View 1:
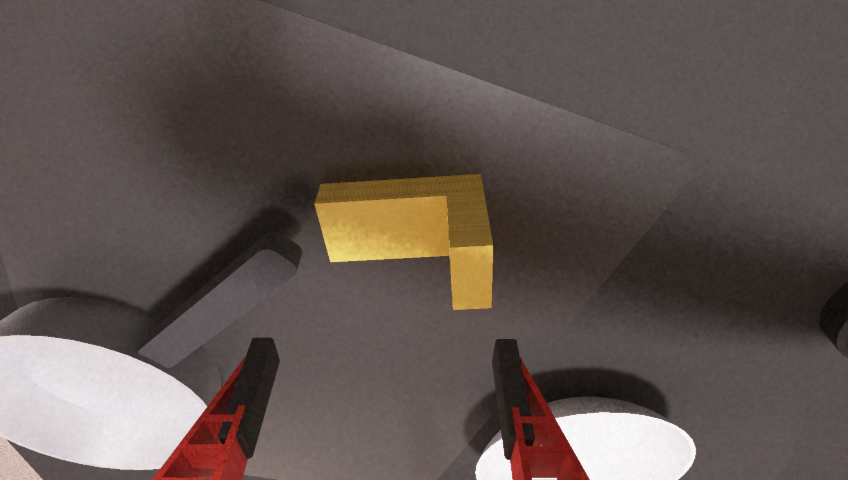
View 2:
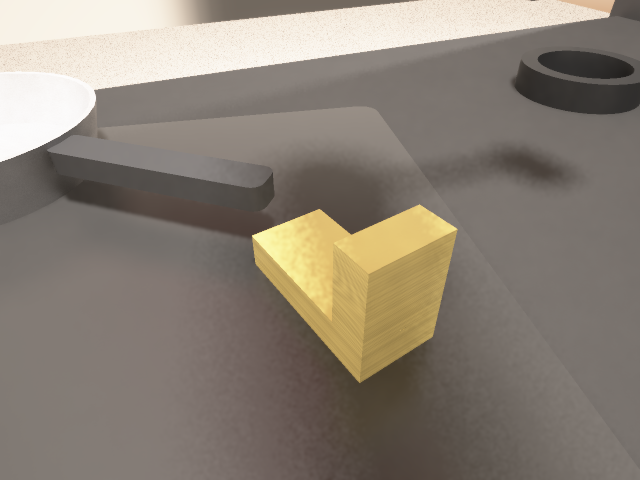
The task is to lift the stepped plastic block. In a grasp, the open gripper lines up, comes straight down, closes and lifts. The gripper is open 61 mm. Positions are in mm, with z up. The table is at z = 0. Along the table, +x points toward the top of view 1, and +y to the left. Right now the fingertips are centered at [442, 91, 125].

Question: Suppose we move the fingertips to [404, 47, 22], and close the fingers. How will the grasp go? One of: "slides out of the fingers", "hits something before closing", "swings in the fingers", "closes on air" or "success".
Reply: success

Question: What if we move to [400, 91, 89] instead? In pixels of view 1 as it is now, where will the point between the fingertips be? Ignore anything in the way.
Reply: [396, 342]

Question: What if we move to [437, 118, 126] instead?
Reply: [291, 363]

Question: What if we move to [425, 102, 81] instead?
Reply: [367, 282]

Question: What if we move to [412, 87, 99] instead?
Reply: [405, 342]

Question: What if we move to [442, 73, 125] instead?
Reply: [449, 349]

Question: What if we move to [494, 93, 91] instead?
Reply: [373, 127]

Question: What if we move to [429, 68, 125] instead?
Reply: [463, 376]
